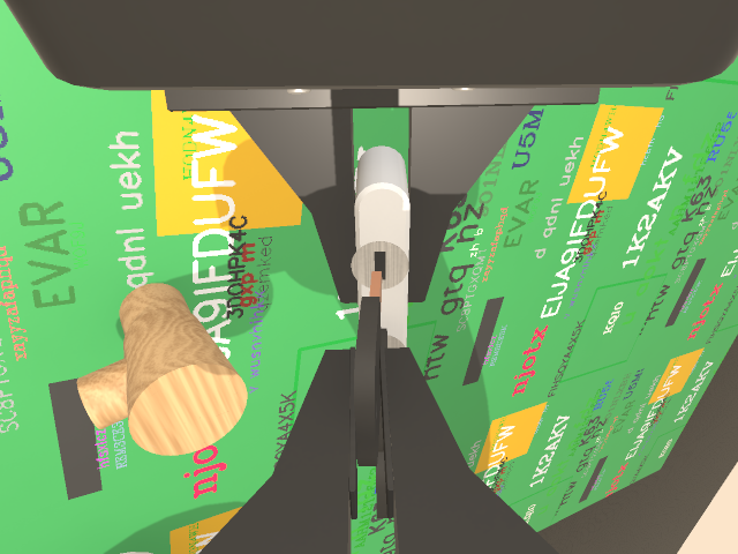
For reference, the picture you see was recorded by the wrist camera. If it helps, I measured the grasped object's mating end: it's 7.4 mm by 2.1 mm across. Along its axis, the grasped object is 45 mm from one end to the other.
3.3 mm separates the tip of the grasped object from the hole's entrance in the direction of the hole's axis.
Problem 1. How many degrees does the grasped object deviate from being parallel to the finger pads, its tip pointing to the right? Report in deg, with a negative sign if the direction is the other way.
+4

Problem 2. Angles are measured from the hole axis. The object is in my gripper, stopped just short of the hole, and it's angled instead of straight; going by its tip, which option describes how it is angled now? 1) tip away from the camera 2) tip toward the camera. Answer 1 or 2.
1

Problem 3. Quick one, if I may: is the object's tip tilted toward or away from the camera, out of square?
Away

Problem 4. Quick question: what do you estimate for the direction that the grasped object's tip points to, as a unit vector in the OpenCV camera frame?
[0.05, -0.53, 0.84]

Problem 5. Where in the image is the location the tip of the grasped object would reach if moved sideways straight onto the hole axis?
x=380, y=273

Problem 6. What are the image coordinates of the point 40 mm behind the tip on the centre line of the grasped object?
x=367, y=408

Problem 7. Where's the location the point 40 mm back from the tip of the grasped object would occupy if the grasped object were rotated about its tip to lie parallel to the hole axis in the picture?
x=378, y=414

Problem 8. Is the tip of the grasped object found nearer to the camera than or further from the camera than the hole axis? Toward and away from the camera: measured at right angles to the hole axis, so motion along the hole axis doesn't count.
Further

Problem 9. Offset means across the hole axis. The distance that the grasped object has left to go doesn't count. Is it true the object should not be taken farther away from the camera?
Yes

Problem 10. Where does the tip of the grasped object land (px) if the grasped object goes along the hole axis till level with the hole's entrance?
x=377, y=270

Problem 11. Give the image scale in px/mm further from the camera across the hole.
3.6

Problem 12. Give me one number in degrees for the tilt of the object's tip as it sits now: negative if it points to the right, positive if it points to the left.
-3°

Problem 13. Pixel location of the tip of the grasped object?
x=377, y=278

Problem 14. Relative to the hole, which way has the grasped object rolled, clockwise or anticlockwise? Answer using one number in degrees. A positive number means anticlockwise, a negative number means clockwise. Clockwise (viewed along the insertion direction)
0

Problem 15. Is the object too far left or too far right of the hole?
left

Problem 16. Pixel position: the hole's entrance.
x=380, y=266
